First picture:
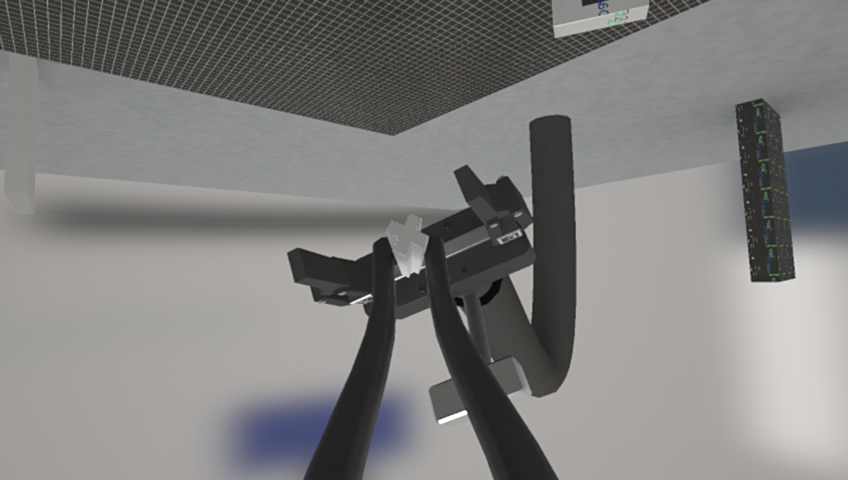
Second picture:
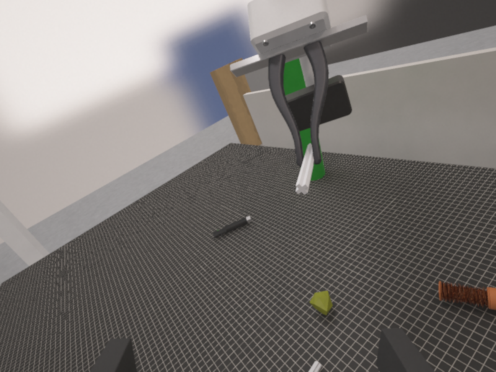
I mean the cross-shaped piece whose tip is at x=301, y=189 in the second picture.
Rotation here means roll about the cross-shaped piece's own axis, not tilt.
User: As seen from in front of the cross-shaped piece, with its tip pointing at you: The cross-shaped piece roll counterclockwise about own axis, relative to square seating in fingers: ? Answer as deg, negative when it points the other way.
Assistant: +28.6

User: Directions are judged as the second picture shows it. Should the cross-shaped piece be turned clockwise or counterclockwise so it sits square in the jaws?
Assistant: clockwise
